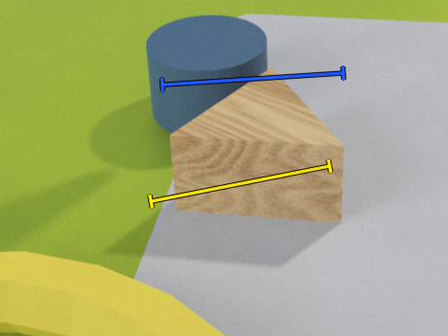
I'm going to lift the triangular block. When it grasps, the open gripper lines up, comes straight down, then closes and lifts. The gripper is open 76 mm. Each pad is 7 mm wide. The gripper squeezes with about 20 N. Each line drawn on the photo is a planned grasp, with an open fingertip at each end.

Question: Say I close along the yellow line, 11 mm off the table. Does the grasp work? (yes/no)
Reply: yes
